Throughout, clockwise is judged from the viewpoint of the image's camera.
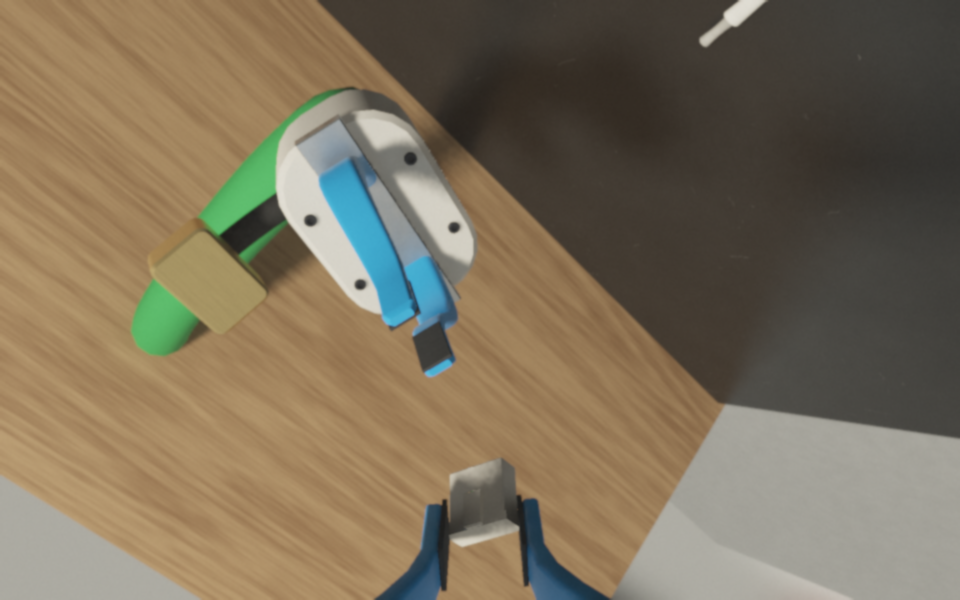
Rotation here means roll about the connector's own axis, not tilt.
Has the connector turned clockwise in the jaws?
no
